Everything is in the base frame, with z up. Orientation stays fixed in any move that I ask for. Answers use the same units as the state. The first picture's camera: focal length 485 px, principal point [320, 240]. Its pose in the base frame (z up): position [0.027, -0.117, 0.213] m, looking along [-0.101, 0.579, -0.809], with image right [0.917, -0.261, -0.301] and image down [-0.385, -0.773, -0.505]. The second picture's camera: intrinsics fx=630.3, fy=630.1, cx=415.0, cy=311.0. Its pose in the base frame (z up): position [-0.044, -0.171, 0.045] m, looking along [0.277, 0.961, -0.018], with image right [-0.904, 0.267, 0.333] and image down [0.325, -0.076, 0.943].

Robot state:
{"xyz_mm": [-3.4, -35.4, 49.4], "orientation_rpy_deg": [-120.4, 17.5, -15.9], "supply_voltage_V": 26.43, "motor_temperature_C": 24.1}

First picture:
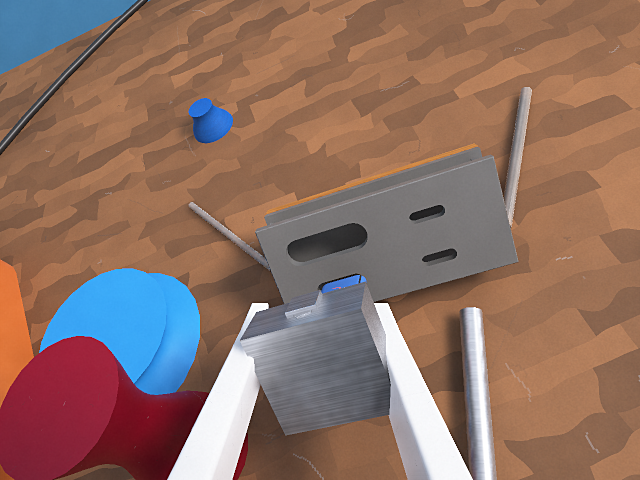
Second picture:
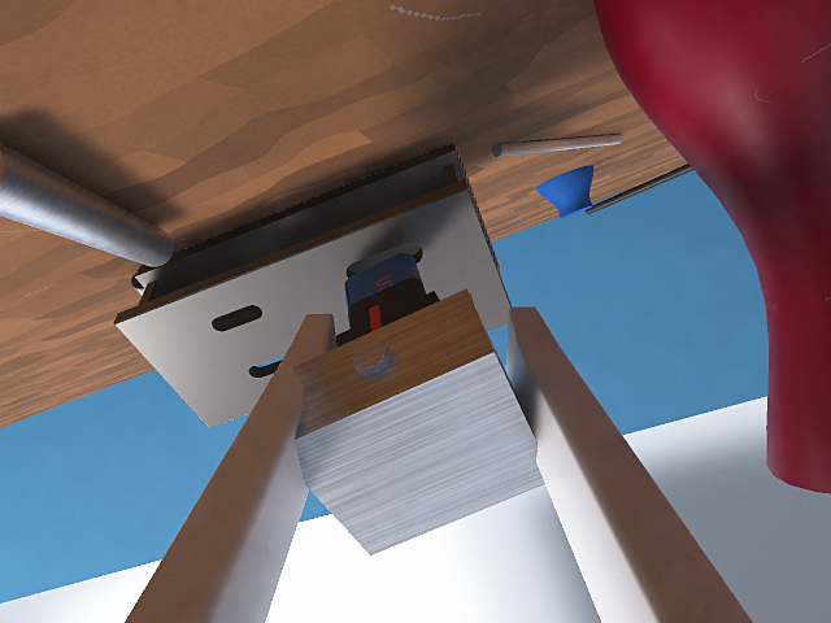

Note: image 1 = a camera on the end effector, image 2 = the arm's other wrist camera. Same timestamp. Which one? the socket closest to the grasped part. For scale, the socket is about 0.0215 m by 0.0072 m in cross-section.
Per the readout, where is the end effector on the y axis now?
-35.4
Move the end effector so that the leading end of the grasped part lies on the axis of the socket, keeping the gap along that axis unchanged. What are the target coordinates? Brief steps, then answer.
Now at [-3.4, -35.4, 49.4]
Move by [-2.0, -0.3, -0.6]
x: -3.4 - 2.0 = -5.4
y: -35.4 - 0.3 = -35.7
z: 49.4 - 0.6 = 48.8
Final answer: [-5.4, -35.7, 48.8]
